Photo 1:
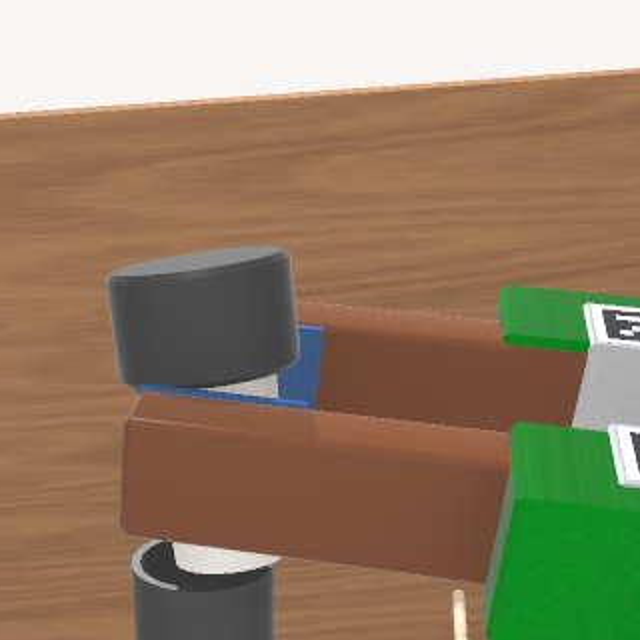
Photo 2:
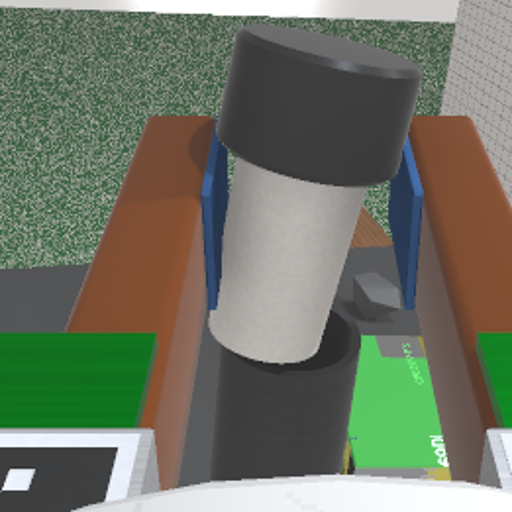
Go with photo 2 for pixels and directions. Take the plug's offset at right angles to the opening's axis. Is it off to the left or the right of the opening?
left
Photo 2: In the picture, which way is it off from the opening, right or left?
left
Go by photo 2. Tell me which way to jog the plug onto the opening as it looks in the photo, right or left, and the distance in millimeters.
Right, 4.3 millimeters
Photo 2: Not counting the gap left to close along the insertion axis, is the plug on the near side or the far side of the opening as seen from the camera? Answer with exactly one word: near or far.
near
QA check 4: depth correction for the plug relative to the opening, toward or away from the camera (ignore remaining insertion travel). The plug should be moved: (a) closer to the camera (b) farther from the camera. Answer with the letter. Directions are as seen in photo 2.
b
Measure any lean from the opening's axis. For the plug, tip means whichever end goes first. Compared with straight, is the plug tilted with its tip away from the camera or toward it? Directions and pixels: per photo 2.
It's tilted with its tip toward the camera.
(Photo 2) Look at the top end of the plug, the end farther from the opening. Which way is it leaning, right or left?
Right
